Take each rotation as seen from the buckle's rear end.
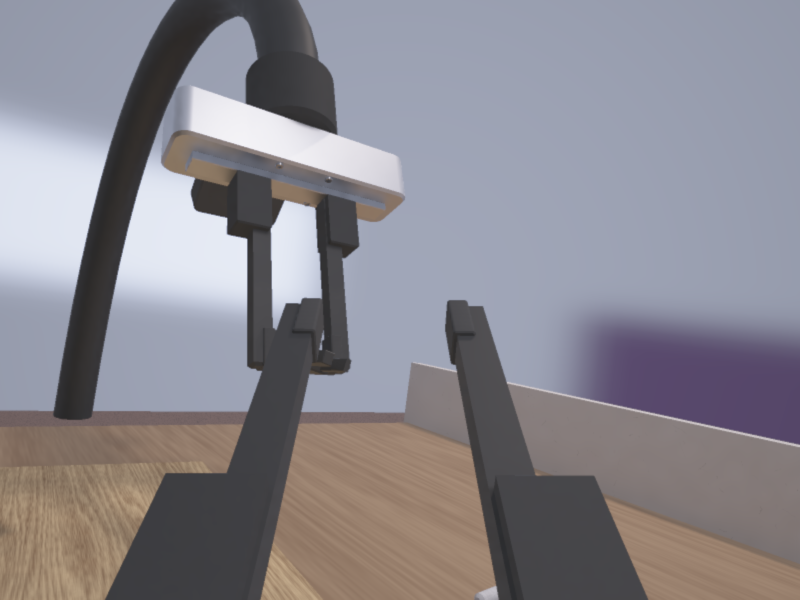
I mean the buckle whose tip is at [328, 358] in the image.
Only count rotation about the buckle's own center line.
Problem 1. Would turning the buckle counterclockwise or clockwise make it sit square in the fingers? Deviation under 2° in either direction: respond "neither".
clockwise

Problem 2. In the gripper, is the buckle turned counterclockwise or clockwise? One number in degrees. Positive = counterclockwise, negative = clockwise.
15.1

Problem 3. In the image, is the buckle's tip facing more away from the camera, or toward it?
toward
